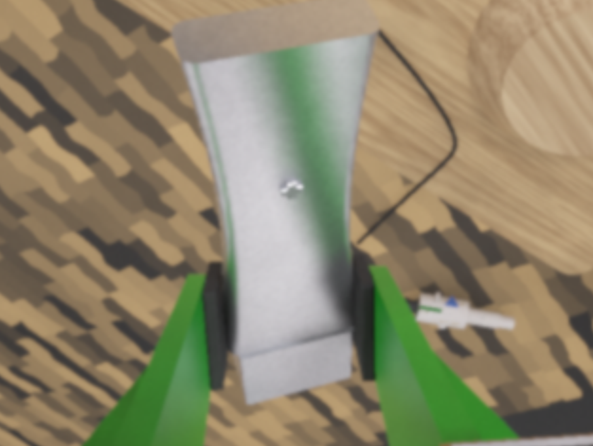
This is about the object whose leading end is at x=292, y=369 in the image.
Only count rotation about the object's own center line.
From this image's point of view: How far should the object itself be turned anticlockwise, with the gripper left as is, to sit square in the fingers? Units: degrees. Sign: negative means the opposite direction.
-13
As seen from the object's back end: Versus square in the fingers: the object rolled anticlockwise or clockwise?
Anticlockwise
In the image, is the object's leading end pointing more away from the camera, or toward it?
Away
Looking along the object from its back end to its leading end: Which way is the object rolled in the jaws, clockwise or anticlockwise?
Anticlockwise
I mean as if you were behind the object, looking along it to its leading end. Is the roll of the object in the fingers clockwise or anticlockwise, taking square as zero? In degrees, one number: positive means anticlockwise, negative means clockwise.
13
